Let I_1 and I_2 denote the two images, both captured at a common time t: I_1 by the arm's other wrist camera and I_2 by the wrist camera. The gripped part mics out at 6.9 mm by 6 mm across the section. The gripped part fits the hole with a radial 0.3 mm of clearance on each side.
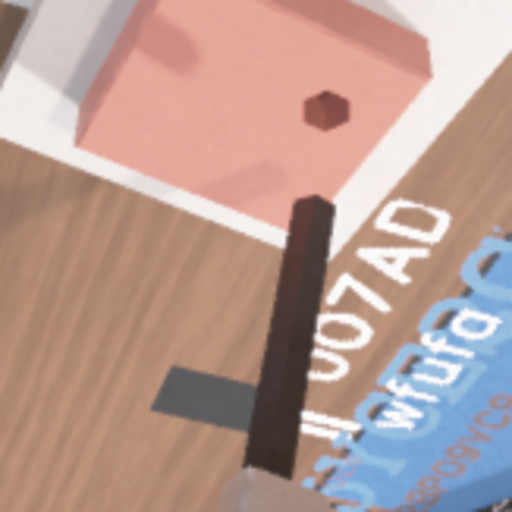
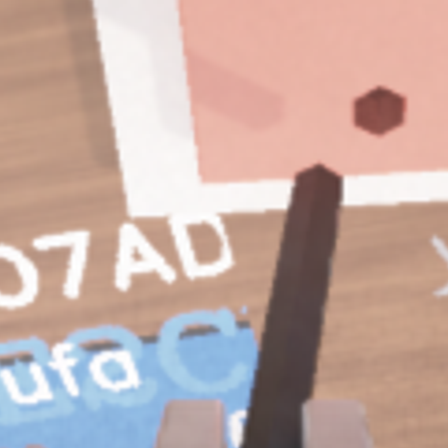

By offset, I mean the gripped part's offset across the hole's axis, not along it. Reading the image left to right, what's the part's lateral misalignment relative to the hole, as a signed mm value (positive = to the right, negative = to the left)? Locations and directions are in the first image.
-2 mm

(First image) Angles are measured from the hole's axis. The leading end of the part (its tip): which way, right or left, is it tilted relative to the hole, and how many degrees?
Right, 8.5°

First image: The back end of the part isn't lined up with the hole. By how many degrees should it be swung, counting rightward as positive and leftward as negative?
+8.5°

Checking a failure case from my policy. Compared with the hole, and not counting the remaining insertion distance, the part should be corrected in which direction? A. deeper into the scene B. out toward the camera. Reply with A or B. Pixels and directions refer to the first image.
B

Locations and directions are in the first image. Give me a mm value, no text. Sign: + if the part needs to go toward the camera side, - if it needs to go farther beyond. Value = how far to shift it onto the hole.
8

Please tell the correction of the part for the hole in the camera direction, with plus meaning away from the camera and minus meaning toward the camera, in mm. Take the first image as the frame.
-8 mm

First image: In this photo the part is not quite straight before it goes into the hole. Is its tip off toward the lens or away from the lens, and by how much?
Toward the lens, 2.4°

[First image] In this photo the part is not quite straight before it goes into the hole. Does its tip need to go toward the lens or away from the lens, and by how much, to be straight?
Away from the lens, 2.4°

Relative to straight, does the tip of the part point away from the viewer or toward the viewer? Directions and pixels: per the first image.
toward
